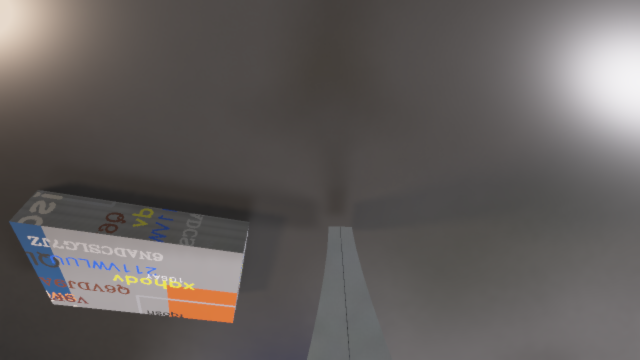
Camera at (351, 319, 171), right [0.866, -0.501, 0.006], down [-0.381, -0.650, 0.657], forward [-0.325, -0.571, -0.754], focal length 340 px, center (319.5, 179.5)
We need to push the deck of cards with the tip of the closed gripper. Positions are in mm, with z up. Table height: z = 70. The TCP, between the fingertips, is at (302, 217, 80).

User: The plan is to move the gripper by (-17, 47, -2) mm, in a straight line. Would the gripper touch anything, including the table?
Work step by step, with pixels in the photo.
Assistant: Path of the gripper's tip: (338, 238) to (236, 178)
Height above the table: 10 mm to 8 mm
Nothing is in the way.
Answer: No

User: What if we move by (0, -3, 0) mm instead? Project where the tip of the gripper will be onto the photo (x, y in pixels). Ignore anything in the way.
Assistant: (342, 243)

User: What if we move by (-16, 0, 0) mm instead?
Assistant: (306, 249)

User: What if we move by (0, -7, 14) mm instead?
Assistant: (349, 276)
